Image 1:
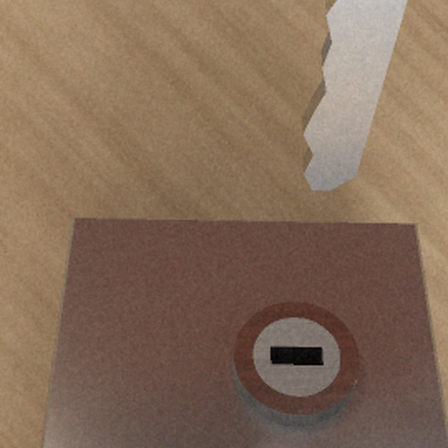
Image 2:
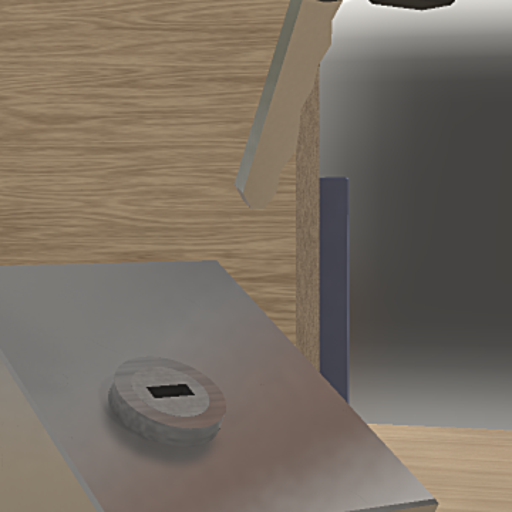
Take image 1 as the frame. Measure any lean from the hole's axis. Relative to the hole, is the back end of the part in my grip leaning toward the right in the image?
Yes
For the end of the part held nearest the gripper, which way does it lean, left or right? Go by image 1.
right
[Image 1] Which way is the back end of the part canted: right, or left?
It's canted right.
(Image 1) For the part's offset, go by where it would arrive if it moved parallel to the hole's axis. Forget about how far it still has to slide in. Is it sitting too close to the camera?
No
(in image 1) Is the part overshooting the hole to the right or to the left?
left
